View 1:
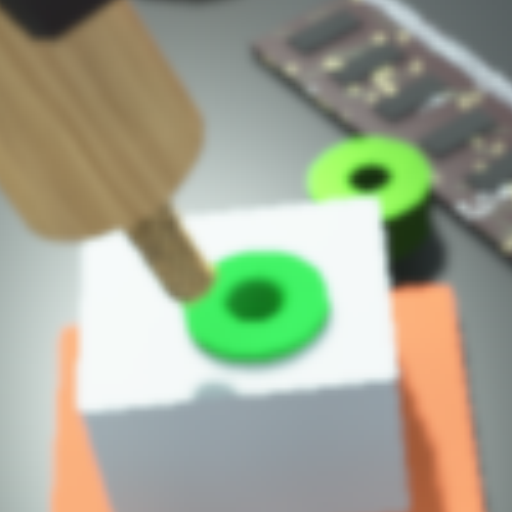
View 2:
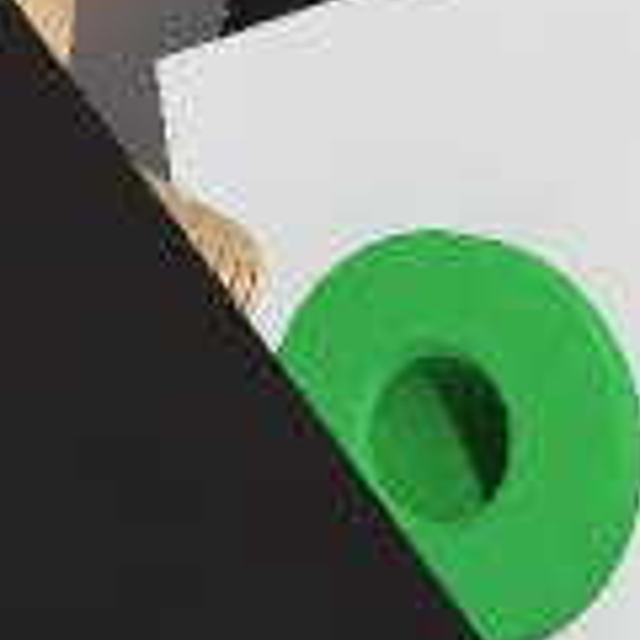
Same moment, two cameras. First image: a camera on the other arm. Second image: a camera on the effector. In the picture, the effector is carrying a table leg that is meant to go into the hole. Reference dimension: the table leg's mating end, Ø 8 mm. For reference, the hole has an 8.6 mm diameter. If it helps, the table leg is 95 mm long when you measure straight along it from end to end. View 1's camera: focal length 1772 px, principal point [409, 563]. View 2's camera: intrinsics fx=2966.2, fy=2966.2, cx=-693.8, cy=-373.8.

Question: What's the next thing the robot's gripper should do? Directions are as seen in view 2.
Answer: Swing the table leg's rear end 15 deg down in the image and 8 deg closer to the camera, pivoting on its leading end. Move the table leg 5.4 mm down in the image and 7.8 mm closer to the camera. Then slide it straight in.
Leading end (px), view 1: [192, 284]
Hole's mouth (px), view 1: [255, 299]
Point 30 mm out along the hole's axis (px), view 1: [224, 132]
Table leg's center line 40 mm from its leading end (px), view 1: [46, 70]
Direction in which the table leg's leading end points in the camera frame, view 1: [0.34, 0.53, 0.78]
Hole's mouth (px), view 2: [429, 437]
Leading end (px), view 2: [210, 291]
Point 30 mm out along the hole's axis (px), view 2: [34, 368]
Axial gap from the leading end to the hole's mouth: 9.2 mm
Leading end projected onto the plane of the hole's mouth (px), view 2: [320, 313]
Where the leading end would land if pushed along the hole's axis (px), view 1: [202, 332]

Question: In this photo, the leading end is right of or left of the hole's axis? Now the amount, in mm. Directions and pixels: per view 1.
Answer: Left, 8.3 mm

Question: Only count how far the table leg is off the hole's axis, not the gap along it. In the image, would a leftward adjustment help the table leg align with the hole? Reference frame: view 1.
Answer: No

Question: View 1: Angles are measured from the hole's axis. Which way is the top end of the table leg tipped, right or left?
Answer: It's tipped left.

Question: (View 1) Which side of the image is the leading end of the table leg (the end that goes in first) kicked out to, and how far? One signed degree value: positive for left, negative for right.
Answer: -17°
